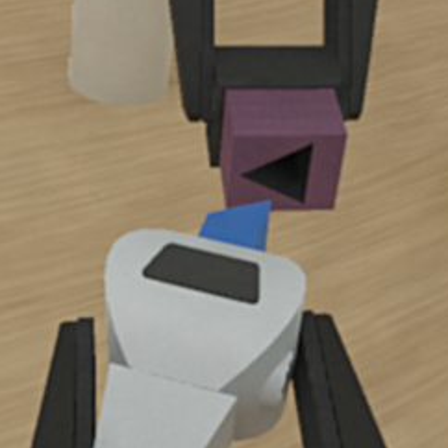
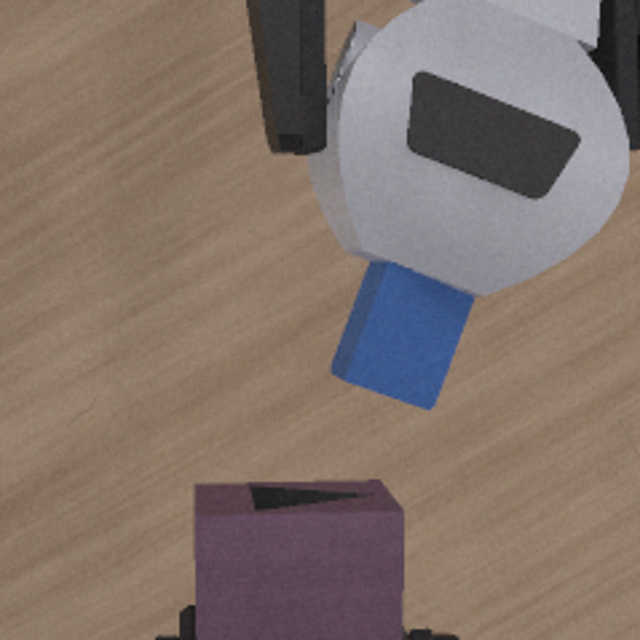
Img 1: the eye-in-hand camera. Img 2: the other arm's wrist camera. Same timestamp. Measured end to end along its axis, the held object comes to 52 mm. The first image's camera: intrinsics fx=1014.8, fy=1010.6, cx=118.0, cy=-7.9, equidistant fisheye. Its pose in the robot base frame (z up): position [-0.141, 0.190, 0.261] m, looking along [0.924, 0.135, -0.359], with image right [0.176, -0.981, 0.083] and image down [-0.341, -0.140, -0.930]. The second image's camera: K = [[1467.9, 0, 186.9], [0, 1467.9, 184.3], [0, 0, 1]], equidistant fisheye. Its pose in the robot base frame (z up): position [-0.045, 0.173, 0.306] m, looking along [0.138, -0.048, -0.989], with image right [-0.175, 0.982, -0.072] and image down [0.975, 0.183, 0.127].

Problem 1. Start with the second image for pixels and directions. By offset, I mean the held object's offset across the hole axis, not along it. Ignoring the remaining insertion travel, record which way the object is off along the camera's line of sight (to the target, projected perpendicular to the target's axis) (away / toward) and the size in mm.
Away, 1.5 mm
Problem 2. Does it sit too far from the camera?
Yes.
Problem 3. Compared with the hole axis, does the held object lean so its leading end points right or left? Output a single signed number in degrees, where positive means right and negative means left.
-21
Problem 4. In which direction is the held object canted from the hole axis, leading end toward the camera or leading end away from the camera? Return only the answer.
Toward
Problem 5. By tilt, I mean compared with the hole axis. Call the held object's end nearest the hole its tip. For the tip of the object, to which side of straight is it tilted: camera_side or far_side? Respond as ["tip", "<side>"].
["tip", "camera_side"]
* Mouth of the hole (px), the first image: (285, 174)
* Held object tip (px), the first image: (248, 221)
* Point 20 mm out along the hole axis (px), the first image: (304, 264)
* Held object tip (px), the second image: (368, 388)
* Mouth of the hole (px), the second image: (293, 496)
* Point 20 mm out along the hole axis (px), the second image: (292, 276)
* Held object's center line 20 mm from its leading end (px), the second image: (444, 182)
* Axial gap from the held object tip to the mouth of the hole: 9.7 mm
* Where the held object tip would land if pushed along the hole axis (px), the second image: (368, 493)
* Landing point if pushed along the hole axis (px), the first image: (242, 179)
